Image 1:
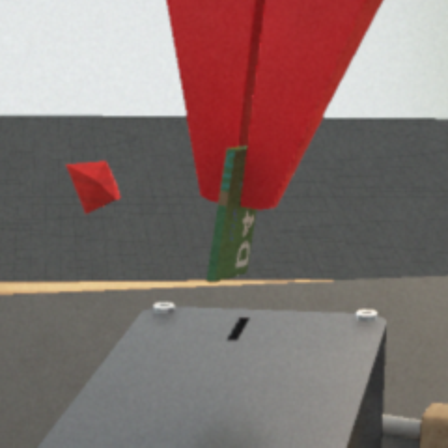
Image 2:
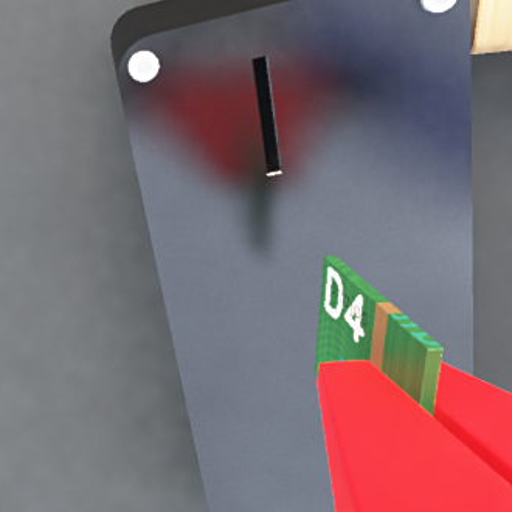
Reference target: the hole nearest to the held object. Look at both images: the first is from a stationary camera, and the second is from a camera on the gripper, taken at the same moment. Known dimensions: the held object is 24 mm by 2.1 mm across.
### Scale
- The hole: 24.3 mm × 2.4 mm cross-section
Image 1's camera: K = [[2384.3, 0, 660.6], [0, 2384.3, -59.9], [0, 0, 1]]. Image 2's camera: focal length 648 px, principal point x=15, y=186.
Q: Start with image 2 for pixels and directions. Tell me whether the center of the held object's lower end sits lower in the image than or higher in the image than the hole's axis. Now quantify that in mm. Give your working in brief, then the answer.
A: Leading end at x=324, y=314, hole at x=267, y=117
Gap along the axis ≈ 20.8 mm
Pushed straight in, it lands at x=291, y=259
Its miss has a component of 142.2 px toward the bottom of the picture
Scale that way ≈ 4.48 px/mm
Offset = 142.2 / 4.48 = 31.7 mm
So: lower, 31.7 mm

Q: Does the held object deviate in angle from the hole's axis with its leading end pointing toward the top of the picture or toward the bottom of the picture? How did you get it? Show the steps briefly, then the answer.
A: Leading end at x=324, y=314
10 mm back along its center line: x=349, y=342
If it were straight, that would be at x=343, y=348
The difference has a component of 5.5 px toward the top of the picture
At about 4.9 px/mm, that's 5.5 / 4.9 = 1.1 mm
Its tail end leans asin(1.1 / 10) = 6° that way, so its leading end points toward the bottom of the picture
So: down

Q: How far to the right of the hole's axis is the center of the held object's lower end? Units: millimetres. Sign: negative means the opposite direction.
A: 9.8

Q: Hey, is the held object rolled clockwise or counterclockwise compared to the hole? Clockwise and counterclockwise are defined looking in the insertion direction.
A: clockwise

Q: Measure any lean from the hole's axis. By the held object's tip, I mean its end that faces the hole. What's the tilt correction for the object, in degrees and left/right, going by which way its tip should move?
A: 5° right
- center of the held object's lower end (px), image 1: x=226, y=277
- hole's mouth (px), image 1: x=238, y=329
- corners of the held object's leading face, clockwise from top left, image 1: x=205, y=282, x=238, y=272, x=246, y=273, x=214, y=283
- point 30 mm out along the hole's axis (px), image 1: x=242, y=213
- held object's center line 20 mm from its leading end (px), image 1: x=239, y=195
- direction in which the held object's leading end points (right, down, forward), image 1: [-0.15, 0.99, -0.02]
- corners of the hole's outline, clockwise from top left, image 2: x=253, y=59, x=266, y=56, x=280, y=171, x=268, y=174
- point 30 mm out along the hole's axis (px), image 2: x=317, y=174
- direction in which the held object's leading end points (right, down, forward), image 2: [0.01, -0.29, 0.96]
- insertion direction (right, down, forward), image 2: [0.10, -0.39, 0.91]
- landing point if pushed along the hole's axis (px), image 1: x=223, y=362

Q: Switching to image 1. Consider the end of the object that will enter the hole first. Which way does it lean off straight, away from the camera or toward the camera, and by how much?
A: Toward the camera, 4°
